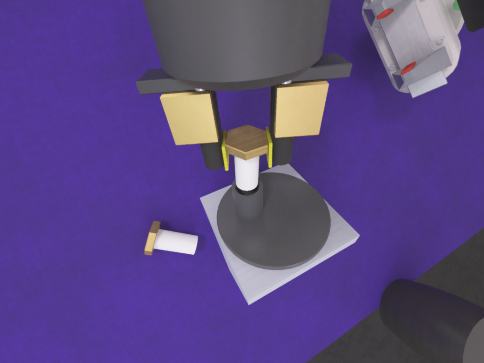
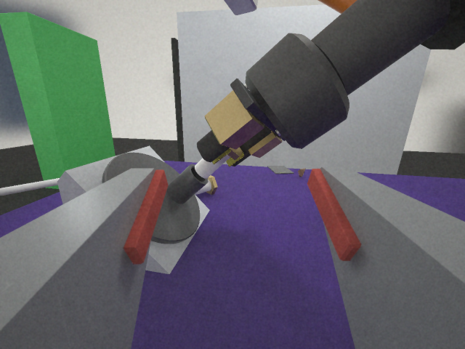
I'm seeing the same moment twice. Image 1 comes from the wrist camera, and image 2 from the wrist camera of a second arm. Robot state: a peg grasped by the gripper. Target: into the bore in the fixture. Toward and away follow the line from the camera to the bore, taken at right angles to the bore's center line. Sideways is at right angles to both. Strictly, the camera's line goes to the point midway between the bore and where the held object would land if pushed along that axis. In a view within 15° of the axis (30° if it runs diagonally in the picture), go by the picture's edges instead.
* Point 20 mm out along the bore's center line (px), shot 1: (245,166)
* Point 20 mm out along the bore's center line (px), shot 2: (213,160)
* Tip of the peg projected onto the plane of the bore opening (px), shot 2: (198,173)
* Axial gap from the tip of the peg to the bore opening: 3.8 mm
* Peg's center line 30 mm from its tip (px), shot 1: (246,149)
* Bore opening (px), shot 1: (247,185)
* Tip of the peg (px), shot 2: (201,171)
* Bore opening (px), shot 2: (198,173)
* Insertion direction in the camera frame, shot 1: [0.07, 0.67, 0.74]
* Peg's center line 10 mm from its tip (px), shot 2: (208,164)
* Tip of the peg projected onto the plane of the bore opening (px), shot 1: (247,185)
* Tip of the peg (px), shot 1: (246,182)
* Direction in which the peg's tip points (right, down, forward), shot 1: [0.02, 0.68, 0.74]
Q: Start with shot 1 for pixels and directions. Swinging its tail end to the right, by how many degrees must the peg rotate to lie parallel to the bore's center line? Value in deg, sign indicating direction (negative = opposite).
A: -3
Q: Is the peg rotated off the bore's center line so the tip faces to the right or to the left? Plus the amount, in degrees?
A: Left, 3 deg
